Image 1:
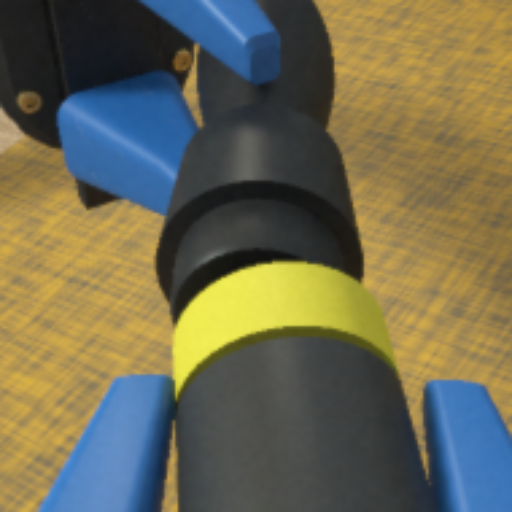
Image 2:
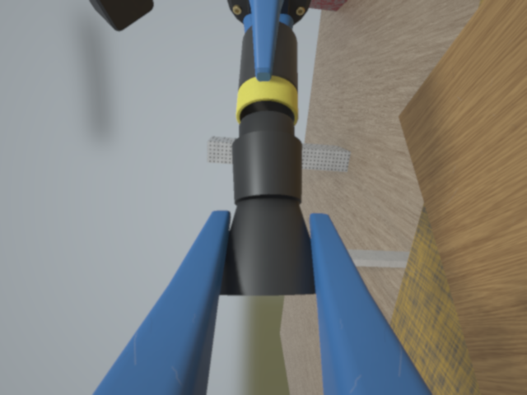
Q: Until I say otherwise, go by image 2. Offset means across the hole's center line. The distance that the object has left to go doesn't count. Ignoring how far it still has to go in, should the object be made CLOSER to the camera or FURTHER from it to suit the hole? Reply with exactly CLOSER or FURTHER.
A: FURTHER
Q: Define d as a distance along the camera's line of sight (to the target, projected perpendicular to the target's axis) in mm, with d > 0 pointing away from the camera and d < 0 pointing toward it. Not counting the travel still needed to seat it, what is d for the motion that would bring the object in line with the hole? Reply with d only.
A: 2.3
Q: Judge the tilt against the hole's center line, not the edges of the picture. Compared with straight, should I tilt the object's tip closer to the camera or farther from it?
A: Farther from the camera.
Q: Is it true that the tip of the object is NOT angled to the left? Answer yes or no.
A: no
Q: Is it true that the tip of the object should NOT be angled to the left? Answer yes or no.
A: yes
